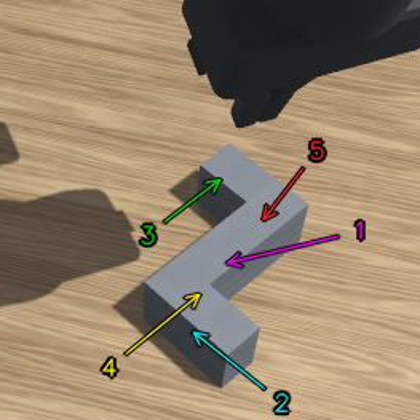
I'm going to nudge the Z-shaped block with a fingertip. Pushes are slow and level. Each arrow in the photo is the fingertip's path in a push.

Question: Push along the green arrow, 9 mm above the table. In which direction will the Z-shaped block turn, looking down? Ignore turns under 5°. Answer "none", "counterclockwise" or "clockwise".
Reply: clockwise
